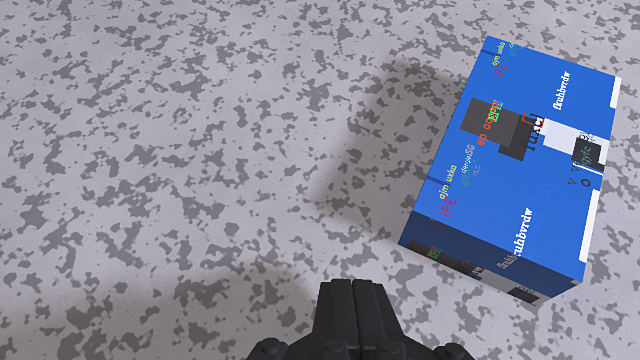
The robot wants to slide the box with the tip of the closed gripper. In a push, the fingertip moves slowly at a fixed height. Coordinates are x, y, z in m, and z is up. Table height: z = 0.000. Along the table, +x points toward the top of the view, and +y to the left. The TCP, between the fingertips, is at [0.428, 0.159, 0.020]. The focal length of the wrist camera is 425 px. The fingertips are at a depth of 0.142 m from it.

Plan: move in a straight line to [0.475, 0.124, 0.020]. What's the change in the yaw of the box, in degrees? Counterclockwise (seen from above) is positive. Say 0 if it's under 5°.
-10
